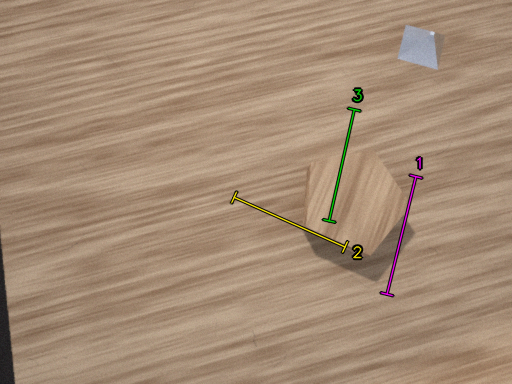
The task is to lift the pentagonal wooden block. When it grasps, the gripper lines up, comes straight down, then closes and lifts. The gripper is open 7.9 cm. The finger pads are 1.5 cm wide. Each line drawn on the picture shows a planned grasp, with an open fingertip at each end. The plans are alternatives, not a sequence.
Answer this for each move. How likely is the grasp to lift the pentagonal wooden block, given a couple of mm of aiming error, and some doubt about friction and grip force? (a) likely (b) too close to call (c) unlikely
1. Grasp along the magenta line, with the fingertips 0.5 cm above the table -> c
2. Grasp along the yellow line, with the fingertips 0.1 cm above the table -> c
